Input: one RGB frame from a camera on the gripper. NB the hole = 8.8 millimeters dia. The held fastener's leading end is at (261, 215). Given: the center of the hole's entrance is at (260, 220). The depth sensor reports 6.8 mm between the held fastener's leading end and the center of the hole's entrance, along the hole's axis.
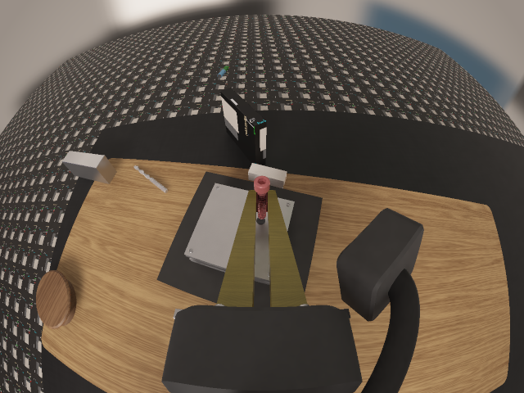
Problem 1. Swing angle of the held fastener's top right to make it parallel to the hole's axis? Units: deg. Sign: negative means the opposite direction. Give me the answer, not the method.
-0.1
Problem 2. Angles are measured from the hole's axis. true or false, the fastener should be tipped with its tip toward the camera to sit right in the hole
false
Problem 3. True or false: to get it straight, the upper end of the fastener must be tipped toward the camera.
True
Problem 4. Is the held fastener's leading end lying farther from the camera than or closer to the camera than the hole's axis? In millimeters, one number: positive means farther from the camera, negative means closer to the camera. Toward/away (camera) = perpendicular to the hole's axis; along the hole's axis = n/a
1.9
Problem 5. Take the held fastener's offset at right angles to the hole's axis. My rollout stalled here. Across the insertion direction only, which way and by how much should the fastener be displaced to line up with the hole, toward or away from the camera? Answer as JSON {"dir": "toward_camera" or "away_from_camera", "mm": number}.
{"dir": "toward_camera", "mm": 1.9}
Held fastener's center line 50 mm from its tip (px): (261, 182)
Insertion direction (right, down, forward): [0.00, 0.52, 0.85]
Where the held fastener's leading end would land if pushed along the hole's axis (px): (261, 218)
